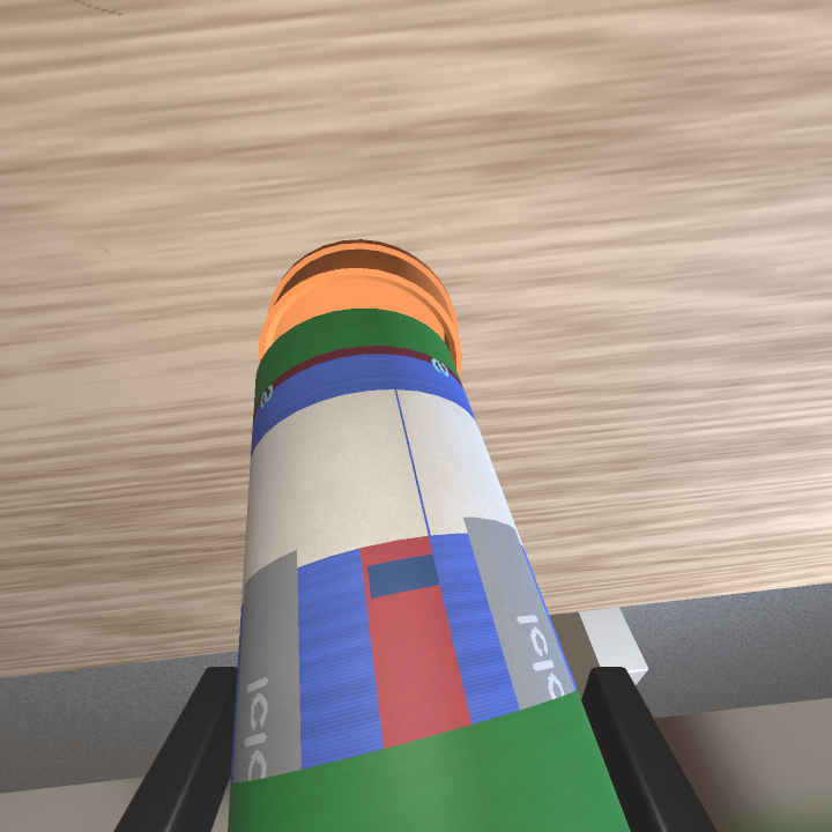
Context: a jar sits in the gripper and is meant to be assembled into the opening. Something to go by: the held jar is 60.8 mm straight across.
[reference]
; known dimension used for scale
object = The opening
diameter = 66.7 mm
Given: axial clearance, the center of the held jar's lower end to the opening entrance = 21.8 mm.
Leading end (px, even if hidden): [359, 384]
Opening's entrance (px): [363, 369]
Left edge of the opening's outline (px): [270, 361]
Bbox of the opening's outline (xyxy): [270, 281, 451, 436]
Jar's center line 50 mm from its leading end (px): [383, 536]
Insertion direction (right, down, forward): [-0.07, -0.62, 0.78]
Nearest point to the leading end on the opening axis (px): [360, 404]
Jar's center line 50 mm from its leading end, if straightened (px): [348, 512]
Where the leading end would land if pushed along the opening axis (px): [361, 351]

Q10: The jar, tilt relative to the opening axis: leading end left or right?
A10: Left

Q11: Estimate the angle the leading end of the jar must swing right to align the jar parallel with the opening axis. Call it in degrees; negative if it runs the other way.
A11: 10

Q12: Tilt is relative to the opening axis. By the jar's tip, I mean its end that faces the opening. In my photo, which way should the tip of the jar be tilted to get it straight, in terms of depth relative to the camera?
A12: Away from the camera

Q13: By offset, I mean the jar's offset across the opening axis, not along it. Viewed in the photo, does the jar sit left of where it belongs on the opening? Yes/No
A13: Yes

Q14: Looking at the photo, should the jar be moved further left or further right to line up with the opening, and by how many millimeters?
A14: Further right, 1.0 mm

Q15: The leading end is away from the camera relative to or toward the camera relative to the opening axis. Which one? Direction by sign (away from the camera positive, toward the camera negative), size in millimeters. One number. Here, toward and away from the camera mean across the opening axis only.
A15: -7.9

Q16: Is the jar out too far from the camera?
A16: No
